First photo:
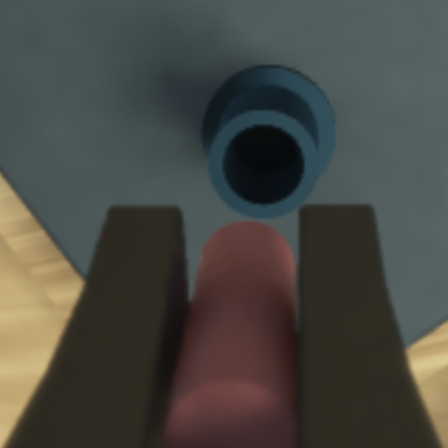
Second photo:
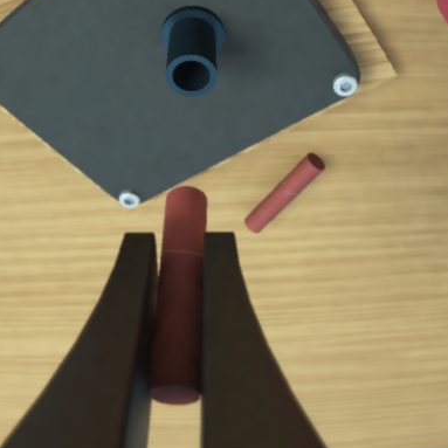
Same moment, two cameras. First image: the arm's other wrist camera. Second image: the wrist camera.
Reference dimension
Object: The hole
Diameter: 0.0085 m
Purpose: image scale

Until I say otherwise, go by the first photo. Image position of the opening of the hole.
(263, 164)

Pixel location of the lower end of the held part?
(246, 266)

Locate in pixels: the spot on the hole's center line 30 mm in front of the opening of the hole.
(251, 239)

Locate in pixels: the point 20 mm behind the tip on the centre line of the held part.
(239, 347)

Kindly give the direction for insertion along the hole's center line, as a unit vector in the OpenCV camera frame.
[0.01, -0.22, 0.97]

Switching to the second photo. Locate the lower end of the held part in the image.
(186, 200)

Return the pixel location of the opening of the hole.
(191, 76)

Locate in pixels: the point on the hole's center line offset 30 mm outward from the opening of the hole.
(187, 168)

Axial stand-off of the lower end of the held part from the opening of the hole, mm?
38.1 mm

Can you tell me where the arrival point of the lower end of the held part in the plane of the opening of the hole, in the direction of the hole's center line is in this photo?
(191, 75)

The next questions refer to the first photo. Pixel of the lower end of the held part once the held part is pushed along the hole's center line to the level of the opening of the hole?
(263, 165)

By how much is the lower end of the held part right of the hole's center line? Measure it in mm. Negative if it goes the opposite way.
0.0

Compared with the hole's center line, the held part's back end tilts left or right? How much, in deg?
1.4° right

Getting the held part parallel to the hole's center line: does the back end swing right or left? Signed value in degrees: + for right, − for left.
-1.4

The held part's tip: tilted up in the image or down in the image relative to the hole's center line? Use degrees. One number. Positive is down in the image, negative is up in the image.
1.0

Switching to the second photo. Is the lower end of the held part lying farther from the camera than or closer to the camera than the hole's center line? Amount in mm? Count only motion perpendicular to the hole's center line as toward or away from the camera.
0.1 mm closer
